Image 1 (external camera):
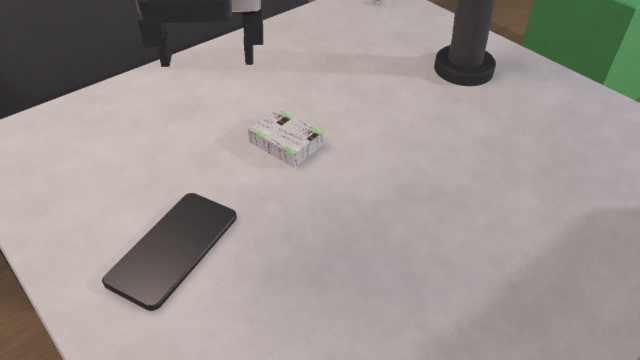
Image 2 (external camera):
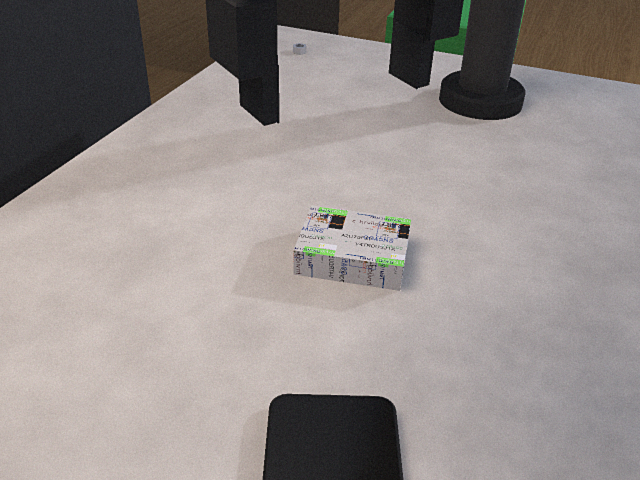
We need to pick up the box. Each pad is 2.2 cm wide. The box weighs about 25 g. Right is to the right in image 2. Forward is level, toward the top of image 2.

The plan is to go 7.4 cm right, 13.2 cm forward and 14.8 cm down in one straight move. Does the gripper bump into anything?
No.
